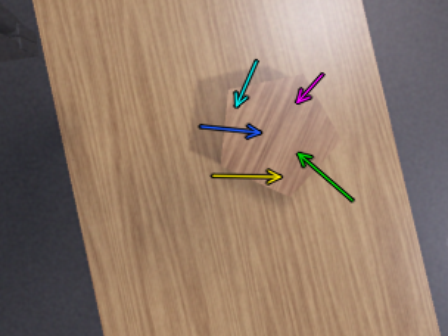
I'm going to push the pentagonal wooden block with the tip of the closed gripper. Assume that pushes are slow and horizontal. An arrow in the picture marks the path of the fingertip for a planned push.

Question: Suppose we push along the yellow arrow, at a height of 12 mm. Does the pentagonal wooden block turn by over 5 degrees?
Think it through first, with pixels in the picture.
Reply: The push goes from (212, 175) to (279, 176).
In the picture, it goes mostly right.
The center of mass is at (276, 134).
The push's line passes below the center of mass.
Pushing right, below the center of mass, turns it counterclockwise.
Answer: Yes.
